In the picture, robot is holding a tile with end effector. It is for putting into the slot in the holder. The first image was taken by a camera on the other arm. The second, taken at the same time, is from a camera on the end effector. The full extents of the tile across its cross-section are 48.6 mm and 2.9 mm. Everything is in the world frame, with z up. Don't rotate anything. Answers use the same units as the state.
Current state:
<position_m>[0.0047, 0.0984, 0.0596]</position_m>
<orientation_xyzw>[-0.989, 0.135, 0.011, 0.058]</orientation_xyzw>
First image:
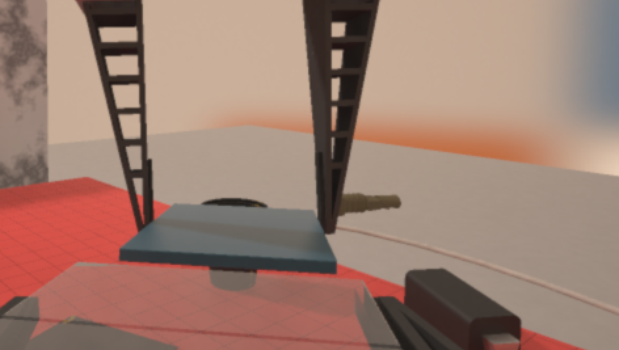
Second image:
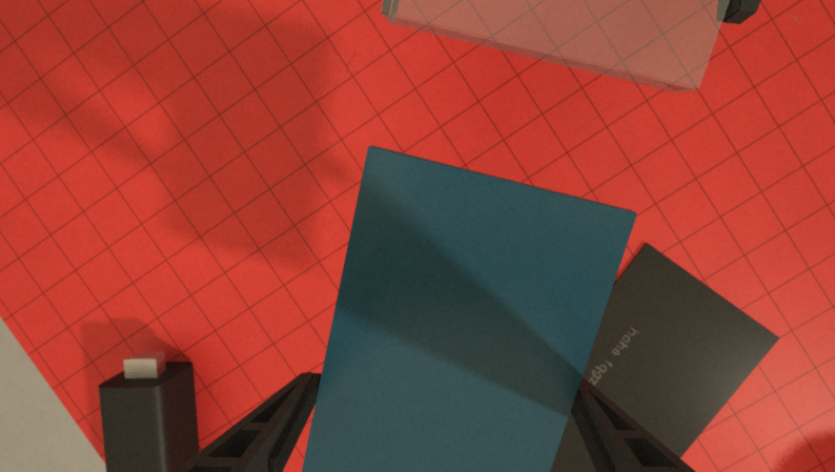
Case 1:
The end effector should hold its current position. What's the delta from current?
[0.0000, 0.0000, 0.0000]
